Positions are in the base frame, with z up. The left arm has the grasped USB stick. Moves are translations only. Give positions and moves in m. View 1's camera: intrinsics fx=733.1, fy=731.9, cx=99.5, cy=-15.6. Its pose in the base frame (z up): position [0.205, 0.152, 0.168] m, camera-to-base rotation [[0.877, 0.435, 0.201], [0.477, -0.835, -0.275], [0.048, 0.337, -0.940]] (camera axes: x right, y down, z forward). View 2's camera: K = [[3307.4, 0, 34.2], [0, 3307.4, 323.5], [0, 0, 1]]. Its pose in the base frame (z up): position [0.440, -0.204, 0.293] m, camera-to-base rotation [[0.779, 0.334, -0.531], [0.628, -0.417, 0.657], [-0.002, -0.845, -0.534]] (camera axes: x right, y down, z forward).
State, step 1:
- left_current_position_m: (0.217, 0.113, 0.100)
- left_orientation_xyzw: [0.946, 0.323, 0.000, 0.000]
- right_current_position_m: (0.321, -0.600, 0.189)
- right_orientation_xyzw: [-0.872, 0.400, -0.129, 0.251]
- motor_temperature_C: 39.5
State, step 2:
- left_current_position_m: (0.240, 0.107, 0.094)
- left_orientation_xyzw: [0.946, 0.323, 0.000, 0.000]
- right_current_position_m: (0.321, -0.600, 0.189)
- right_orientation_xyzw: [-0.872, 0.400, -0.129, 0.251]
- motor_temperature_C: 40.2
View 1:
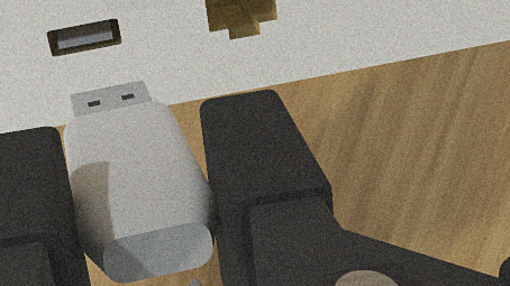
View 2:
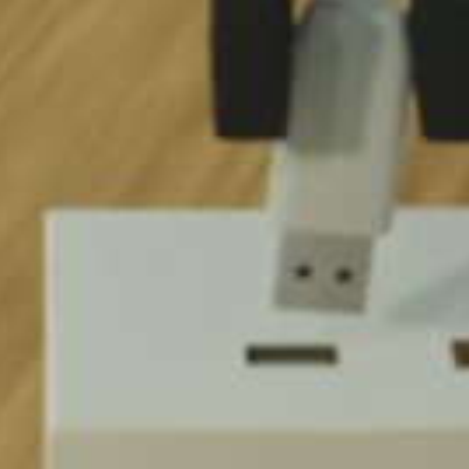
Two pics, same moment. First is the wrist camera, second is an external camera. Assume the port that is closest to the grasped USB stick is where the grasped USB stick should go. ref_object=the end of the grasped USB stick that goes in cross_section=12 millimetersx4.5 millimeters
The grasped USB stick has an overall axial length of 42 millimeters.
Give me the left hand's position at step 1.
(0.217, 0.113, 0.100)

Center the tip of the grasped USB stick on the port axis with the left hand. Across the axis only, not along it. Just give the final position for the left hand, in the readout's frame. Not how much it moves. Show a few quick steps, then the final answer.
Now at (0.240, 0.107, 0.094)
Move by (-0.006, 0.003, 0.000)
x: 0.240 - 0.006 = 0.234
y: 0.107 + 0.003 = 0.110
z: 0.094 + 0.000 = 0.094
So: (0.234, 0.110, 0.094)

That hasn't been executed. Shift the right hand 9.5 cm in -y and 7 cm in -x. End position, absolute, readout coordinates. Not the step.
(0.251, -0.695, 0.189)
